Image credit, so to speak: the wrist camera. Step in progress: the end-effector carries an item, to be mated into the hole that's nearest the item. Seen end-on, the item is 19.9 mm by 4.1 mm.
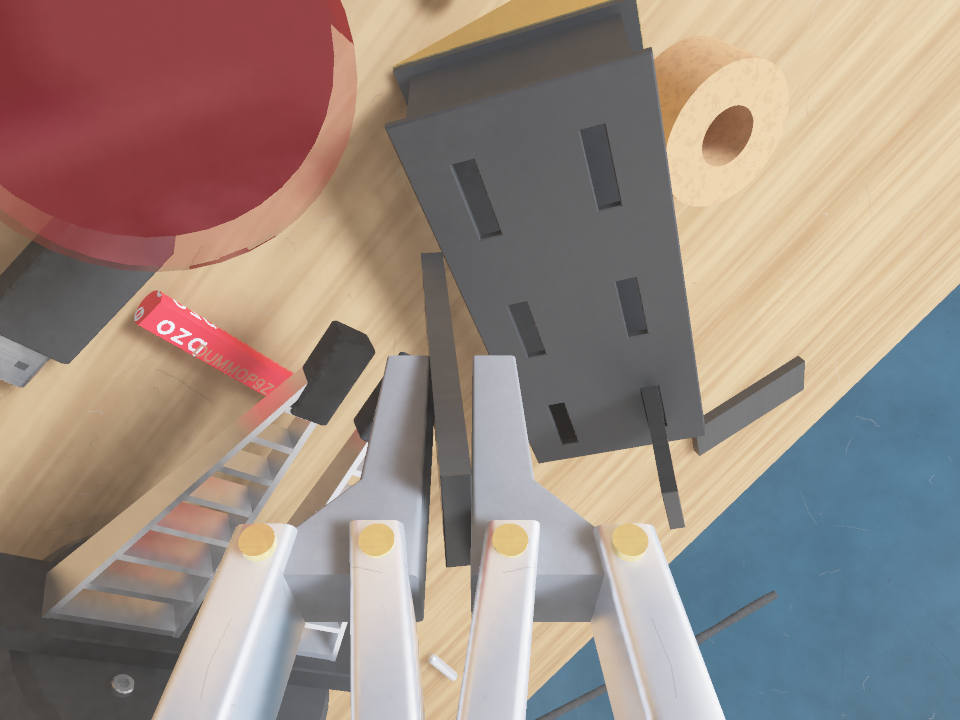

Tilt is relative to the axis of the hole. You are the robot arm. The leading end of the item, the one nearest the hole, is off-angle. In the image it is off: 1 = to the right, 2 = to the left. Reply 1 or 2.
2
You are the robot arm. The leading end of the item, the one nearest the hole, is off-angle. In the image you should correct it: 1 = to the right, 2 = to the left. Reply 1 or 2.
1
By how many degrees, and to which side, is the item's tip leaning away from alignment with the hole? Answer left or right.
5.6 degrees, left
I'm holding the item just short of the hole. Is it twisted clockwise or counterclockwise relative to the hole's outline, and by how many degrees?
Clockwise, 17.3 degrees.
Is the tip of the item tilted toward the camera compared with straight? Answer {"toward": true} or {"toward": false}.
{"toward": false}
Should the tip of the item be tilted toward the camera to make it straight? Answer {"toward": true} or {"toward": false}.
{"toward": true}
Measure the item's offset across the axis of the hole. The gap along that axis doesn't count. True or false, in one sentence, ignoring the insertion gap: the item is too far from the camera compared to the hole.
True, it is too far from the camera.
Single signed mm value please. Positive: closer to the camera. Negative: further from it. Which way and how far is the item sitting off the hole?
-3.3
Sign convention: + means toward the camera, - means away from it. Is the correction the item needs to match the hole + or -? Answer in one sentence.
The correction is +.
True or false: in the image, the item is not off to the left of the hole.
False
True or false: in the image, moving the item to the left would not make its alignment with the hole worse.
False
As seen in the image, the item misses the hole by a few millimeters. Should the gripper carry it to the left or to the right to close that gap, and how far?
To the right, 8.3 mm
